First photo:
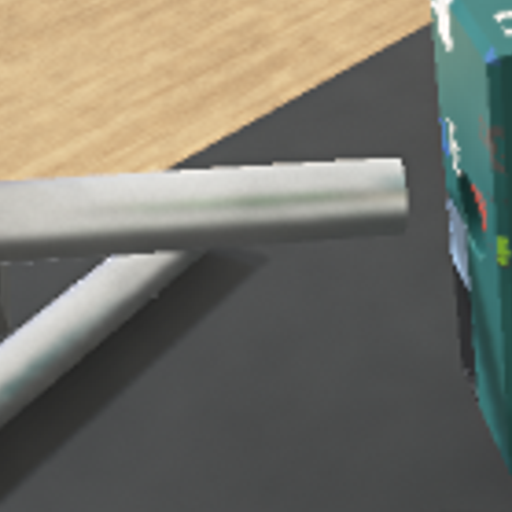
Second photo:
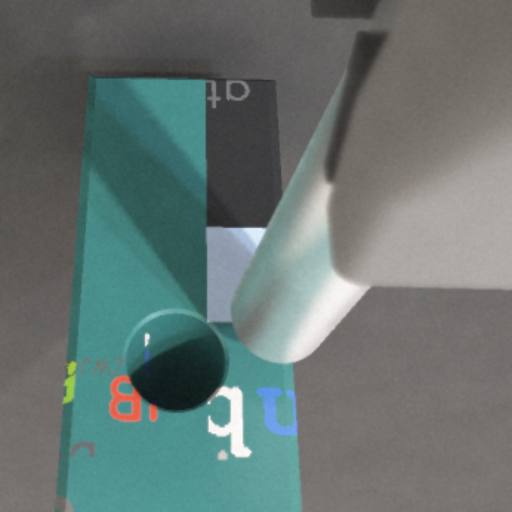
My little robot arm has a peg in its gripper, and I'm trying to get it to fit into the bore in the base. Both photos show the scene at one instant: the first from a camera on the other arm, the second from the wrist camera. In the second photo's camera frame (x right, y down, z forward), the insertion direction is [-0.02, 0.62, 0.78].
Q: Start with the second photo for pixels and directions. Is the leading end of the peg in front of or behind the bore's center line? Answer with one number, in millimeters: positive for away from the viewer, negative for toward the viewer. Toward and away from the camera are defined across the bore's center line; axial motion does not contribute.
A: 6.5

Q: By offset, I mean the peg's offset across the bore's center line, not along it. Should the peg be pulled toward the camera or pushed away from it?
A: pulled

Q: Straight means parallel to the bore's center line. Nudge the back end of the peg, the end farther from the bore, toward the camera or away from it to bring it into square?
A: Away from it

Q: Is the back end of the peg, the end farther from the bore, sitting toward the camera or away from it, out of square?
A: Toward the camera

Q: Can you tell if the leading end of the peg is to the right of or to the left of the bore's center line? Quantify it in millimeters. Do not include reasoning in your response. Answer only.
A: Right, 15.8 mm

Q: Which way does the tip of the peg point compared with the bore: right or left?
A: Left

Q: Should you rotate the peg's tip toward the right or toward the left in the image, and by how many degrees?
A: Toward the right, 5.9°

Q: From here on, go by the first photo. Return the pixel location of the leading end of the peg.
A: (400, 196)

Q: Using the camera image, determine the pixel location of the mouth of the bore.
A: (470, 215)

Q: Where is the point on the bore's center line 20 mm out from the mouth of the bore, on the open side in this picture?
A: (371, 238)

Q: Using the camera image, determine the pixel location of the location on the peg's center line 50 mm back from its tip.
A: (148, 212)

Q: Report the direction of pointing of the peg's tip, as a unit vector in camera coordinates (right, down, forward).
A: [0.96, -0.07, 0.26]

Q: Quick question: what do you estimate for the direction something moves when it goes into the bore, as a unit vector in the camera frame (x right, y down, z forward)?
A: [0.94, -0.23, 0.24]

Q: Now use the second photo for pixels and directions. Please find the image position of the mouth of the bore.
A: (175, 359)

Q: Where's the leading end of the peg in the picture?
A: (279, 313)

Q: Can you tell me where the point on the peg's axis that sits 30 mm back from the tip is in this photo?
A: (319, 253)

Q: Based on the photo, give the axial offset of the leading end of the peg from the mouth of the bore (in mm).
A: 10.3 mm

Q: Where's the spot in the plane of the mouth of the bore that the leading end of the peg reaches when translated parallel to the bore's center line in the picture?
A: (273, 338)

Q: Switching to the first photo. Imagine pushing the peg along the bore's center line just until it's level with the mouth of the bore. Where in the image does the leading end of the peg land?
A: (447, 184)
